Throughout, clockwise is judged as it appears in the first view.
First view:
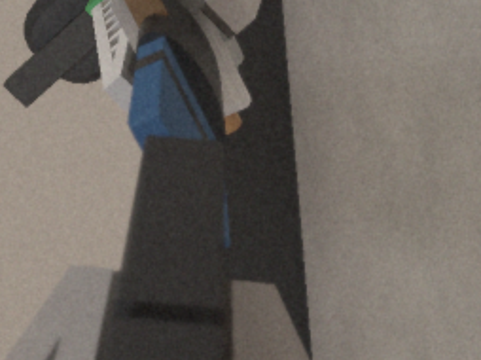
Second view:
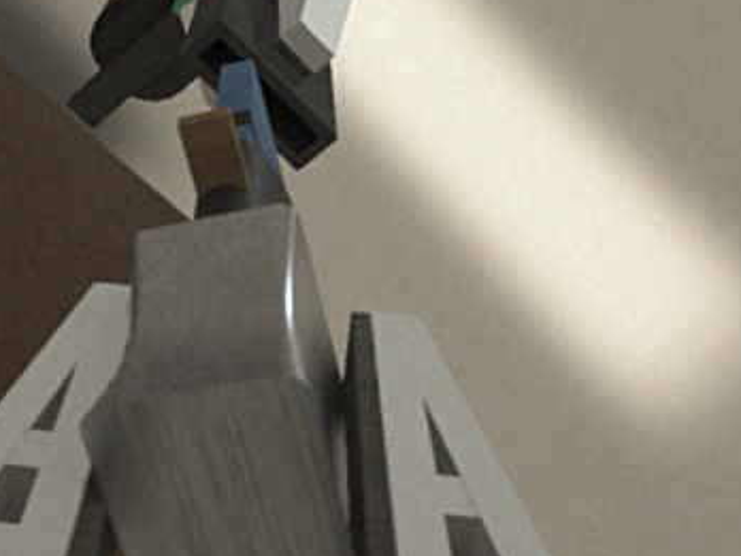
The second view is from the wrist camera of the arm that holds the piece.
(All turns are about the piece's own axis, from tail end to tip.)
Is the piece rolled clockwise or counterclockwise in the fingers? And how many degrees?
Clockwise, 18°
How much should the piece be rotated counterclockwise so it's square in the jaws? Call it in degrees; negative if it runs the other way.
18
